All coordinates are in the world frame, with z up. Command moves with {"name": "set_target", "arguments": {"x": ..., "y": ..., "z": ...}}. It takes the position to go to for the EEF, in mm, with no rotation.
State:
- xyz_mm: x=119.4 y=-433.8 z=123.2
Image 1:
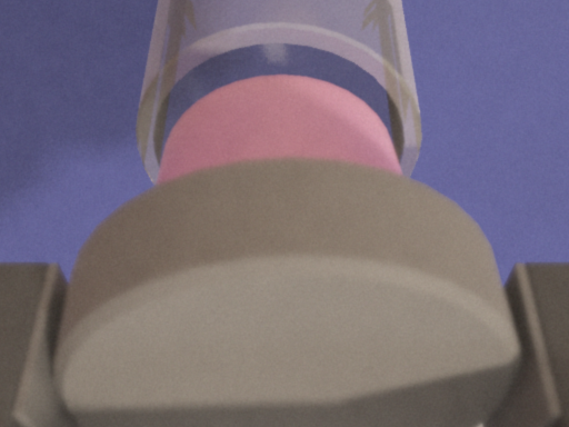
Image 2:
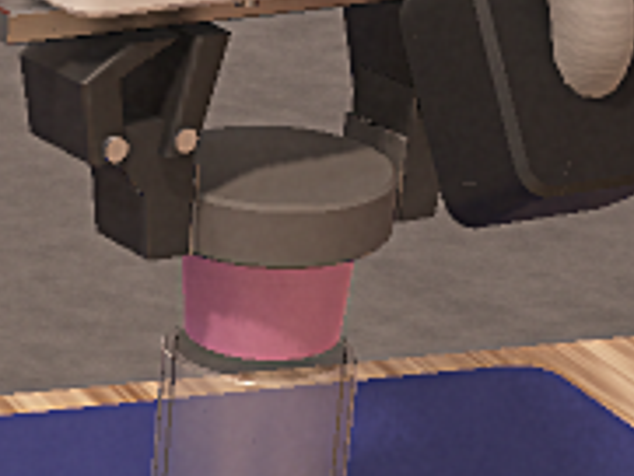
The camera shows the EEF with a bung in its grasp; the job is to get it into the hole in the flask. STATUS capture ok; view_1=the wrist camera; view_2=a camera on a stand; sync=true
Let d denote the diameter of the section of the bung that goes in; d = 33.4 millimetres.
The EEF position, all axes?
x=119.4 y=-433.8 z=123.2

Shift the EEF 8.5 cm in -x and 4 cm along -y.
{"name": "set_target", "arguments": {"x": 34.4, "y": -473.8, "z": 123.2}}

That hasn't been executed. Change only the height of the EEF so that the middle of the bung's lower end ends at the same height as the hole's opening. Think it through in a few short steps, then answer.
Now at x=119.4 y=-433.8 z=123.2
Move by x=0.0 y=0.0 z=-3.9
x: 119.4 + 0.0 = 119.4
y: -433.8 + 0.0 = -433.8
z: 123.2 - 3.9 = 119.3
Answer: {"name": "set_target", "arguments": {"x": 119.4, "y": -433.8, "z": 119.3}}
